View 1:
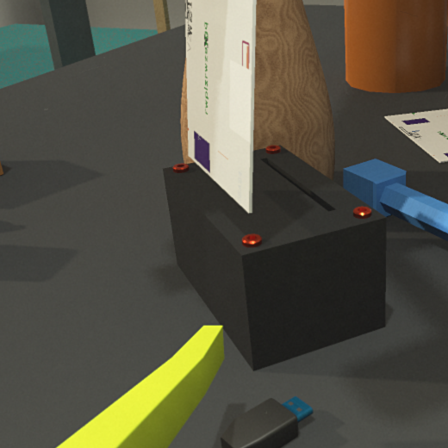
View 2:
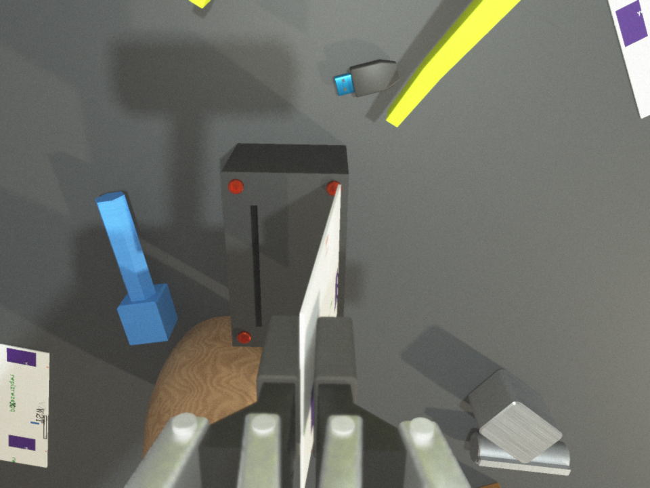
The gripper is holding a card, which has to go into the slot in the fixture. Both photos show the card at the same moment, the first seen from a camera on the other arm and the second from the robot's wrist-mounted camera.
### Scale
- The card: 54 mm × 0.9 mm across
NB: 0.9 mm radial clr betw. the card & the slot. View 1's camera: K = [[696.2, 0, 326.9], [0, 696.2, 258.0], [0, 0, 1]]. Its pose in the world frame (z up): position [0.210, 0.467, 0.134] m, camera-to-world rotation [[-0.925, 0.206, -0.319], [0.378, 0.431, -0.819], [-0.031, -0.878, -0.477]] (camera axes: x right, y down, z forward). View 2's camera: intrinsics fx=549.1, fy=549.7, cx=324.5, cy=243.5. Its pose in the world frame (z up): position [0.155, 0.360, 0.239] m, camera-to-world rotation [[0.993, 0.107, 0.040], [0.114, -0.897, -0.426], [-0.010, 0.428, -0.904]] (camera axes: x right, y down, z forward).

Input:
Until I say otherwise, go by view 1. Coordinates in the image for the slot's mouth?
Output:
(294, 182)
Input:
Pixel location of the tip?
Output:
(216, 181)
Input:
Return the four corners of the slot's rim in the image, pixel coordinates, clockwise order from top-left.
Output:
(260, 159), (266, 157), (336, 209), (328, 211)
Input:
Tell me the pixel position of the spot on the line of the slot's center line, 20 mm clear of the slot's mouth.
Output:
(291, 127)
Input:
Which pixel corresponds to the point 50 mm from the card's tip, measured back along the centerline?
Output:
(216, 10)
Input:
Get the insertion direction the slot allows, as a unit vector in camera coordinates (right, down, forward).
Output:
[0.03, 0.88, 0.48]
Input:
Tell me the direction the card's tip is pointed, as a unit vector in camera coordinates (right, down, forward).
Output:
[-0.07, 0.90, 0.43]
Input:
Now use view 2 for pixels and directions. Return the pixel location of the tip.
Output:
(337, 252)
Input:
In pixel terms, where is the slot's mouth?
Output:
(256, 269)
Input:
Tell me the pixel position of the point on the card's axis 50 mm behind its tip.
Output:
(320, 326)
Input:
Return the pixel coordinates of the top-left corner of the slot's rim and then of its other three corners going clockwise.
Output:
(250, 205), (257, 205), (261, 326), (255, 326)
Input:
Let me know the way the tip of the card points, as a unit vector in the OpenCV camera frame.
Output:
[0.12, -0.42, 0.90]
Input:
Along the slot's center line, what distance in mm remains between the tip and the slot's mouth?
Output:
12.2 mm
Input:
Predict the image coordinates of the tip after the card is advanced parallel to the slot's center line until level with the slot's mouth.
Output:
(337, 238)
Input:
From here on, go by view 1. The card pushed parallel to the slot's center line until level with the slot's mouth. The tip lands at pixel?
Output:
(221, 217)
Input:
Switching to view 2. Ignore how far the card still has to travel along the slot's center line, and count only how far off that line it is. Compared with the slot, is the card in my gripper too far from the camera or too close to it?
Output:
It's too close to the camera.
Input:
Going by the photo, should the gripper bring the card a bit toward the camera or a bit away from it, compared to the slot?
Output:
A bit away from the camera, 18.1 mm.
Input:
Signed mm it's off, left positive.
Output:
-30.7 mm
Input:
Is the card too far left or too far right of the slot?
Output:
right
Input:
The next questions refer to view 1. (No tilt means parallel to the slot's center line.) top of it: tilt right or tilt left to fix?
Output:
left
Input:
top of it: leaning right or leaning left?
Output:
right
